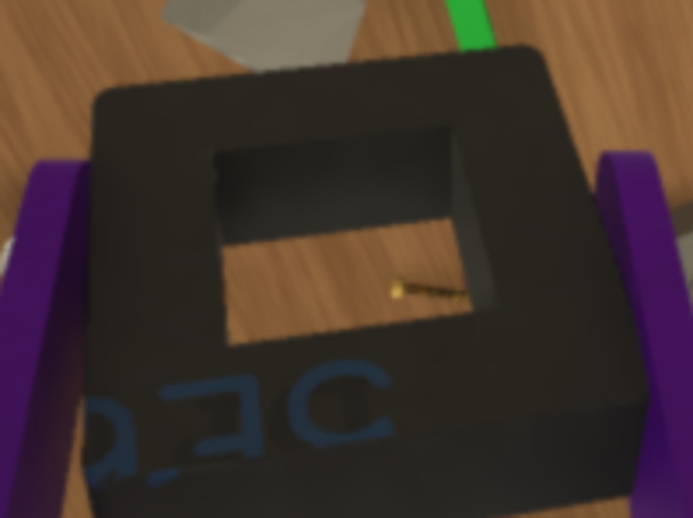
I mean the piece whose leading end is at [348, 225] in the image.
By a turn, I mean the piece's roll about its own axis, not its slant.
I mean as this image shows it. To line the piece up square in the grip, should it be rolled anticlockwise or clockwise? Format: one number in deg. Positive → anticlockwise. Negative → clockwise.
-7
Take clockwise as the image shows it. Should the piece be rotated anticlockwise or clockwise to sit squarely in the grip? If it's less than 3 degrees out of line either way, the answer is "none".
Clockwise
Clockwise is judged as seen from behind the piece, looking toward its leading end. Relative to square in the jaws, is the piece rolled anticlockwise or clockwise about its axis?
Clockwise
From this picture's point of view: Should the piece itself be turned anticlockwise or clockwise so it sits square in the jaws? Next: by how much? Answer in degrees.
7 degrees clockwise
